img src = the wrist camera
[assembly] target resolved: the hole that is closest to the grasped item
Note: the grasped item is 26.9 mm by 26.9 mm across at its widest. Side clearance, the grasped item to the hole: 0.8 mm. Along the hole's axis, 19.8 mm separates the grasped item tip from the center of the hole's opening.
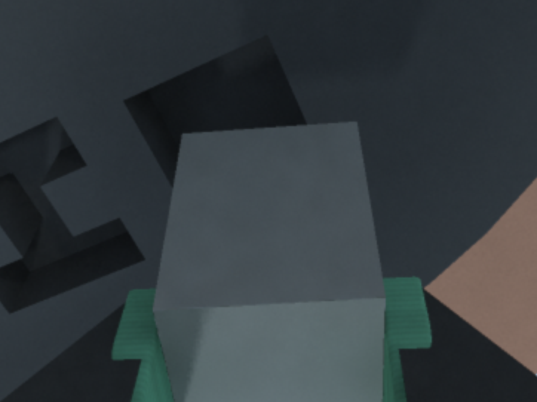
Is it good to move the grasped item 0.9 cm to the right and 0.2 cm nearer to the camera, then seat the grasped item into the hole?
No. That move goes the wrong way. Tilt the grasped item's tail end 7° nearer to the camera, pivoting on its tip. Twist it 20° anticlockwise, as seen from its tail end. Move the grasped item 0.9 cm to the left and 0.2 cm nearer to the camera. Then push it straight in.

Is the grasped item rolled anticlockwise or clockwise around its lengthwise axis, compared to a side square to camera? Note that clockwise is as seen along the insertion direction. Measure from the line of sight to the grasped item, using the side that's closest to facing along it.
Anticlockwise
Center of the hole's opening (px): (228, 138)
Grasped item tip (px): (275, 200)
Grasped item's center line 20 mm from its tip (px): (275, 277)
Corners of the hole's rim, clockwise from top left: (122, 100), (267, 34), (329, 174), (195, 228)
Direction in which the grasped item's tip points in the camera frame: [0.01, -0.66, 0.75]
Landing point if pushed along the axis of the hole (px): (275, 151)
